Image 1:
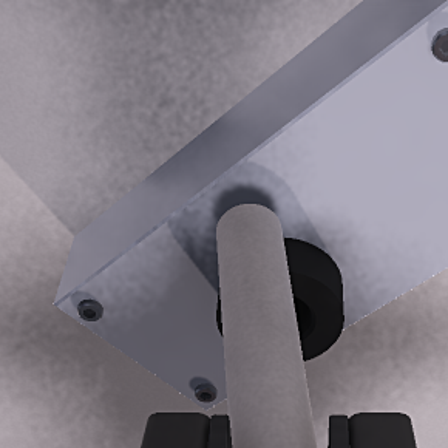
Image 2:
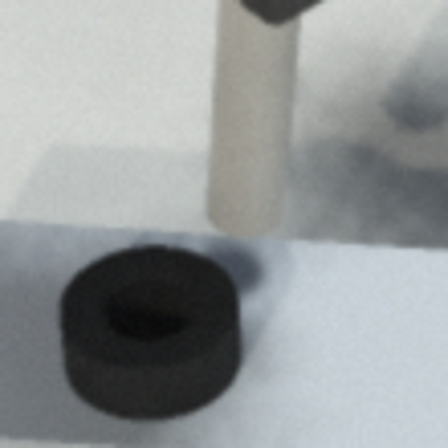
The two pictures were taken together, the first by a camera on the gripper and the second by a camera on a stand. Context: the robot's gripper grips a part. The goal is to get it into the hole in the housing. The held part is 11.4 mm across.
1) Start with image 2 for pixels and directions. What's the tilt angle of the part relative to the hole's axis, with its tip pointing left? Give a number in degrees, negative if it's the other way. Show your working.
Tip at (245, 209)
30 mm back along its center line: (256, 55)
If it were straight, that would be at (235, 46)
The difference has a component of 20.2 px right
At about 7.36 px/mm, that's 20.2 / 7.36 = 2.7 mm
Its rear end leans asin(2.7 / 30) = 5° that way, so its tip points left
Answer: 5

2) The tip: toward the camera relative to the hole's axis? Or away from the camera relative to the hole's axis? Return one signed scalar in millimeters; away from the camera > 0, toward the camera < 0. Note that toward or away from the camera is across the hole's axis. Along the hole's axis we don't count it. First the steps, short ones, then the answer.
Image 2: tip at (245, 209), hole at (148, 305)
Image 1: tip at (249, 231), hole at (280, 320)
Let g be the gap along the axis, d the offset away from image 2's camera, and s the offset to the right in image 2
s ≈ 14.5 mm
In image 2 it looks 12.3 mm out along the axis: 0.73 g + 0.69 d - 0.01 s = 12.3
In image 1 it looks -15.3 mm out along the axis: 0.68 g - 0.42 d - 0.6 s = -15.3
Solving: g = 0.9 mm, d = 17.1 mm
Answer: 17.1

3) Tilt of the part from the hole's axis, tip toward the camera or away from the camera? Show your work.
Tip at (245, 209)
30 mm back along its center line: (256, 55)
If it were straight, that would be at (235, 46)
The difference has a component of 9.7 px toward the camera
At about 4.69 px/mm, that's 9.7 / 4.69 = 2.1 mm
Its rear end leans asin(2.1 / 30) = 4° that way, so its tip points away from the camera
Answer: away
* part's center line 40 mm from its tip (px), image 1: (268, 397)
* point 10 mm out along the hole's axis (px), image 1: (279, 357)
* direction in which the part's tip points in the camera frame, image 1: [-0.12, -0.70, 0.70]
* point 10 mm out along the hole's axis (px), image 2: (144, 252)
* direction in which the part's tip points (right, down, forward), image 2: [-0.10, 0.70, 0.70]
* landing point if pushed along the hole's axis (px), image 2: (245, 214)
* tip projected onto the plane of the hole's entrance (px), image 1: (249, 228)

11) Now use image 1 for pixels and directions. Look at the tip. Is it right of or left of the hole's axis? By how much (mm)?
left, 6.5 mm

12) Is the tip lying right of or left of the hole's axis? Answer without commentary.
left
